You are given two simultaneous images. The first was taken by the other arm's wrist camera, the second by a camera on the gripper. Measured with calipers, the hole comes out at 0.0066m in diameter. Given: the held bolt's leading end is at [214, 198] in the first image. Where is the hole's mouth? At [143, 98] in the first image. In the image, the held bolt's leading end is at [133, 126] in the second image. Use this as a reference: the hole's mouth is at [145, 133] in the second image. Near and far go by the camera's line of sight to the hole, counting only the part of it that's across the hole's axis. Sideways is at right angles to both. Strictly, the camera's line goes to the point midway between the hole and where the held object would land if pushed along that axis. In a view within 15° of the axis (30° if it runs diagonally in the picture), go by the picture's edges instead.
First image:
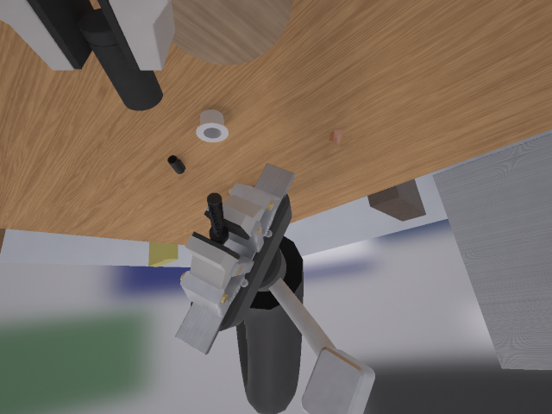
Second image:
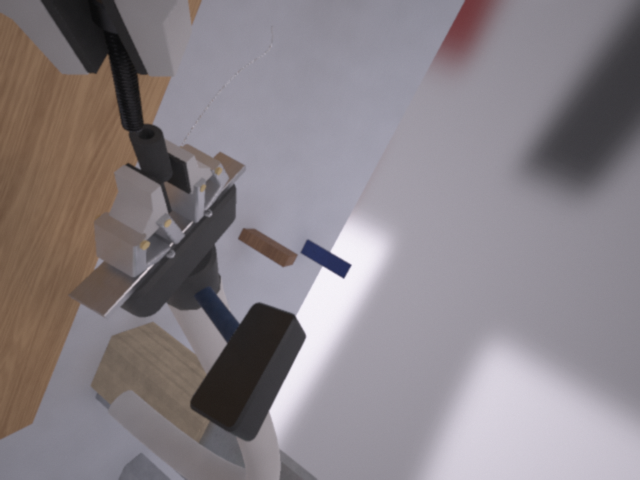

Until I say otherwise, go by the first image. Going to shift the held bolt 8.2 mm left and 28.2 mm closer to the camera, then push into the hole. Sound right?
Not yet. That move goes the wrong way. Tilt the held bolt's rear end 7° right, pivoting on its tip. Move the held bolt 8.2 mm left and 28.2 mm farther from the camera. Then guide it straight in.
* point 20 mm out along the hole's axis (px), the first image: [164, 140]
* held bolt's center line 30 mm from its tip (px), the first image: [219, 233]
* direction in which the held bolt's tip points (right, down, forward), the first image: [0.11, -0.54, -0.83]
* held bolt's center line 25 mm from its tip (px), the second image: [119, 38]
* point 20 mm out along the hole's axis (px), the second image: [132, 90]
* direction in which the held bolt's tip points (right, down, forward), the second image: [-0.33, 0.54, 0.77]
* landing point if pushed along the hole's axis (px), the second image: [154, 189]
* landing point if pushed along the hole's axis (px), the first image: [194, 146]
